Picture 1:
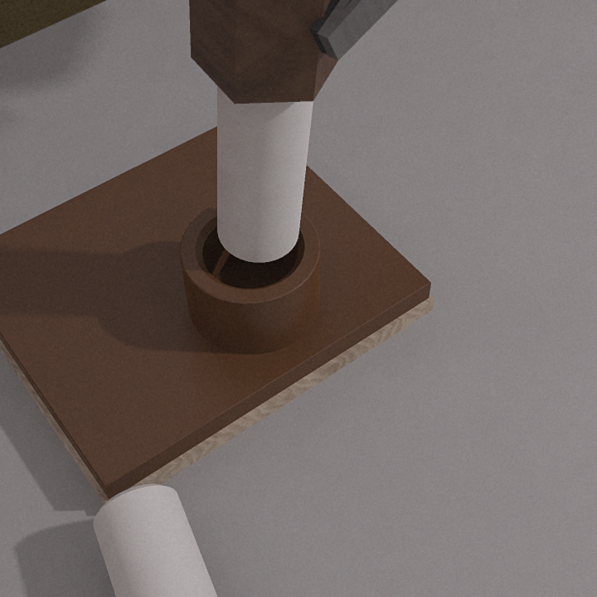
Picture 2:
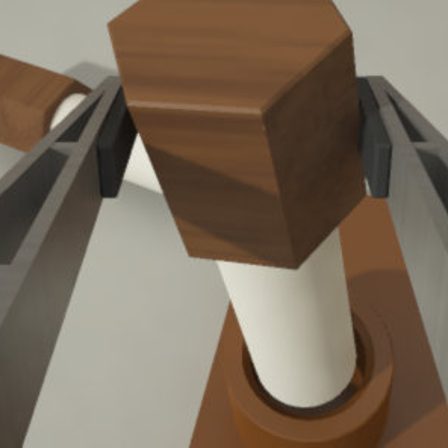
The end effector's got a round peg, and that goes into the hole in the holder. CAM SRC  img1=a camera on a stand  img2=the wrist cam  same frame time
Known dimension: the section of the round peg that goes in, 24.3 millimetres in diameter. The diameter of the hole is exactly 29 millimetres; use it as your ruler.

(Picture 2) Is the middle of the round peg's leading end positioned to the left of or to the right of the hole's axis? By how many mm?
0 mm
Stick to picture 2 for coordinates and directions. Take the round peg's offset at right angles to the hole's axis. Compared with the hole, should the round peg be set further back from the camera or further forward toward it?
Further back
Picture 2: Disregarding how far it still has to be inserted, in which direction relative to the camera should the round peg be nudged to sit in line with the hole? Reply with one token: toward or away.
away
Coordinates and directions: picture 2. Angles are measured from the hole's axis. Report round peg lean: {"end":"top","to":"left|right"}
{"end":"top","to":"left"}
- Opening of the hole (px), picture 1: x=249, y=246
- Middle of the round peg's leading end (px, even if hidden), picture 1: x=258, y=233
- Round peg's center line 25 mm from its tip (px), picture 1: x=261, y=178
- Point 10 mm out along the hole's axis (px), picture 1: x=248, y=224
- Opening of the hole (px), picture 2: x=307, y=353
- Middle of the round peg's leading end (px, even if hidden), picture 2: x=306, y=359
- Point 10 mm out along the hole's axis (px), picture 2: x=307, y=333
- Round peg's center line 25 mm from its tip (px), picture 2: x=293, y=308
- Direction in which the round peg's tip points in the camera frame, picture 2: [0.16, 0.69, 0.70]
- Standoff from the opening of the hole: 4 mm
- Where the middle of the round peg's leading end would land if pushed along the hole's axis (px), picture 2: x=306, y=366
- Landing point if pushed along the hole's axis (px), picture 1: x=258, y=241
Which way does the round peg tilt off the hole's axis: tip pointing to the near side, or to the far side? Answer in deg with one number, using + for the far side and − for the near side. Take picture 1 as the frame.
3.4
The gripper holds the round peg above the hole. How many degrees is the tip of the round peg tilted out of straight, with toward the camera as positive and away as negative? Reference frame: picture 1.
-3.4°
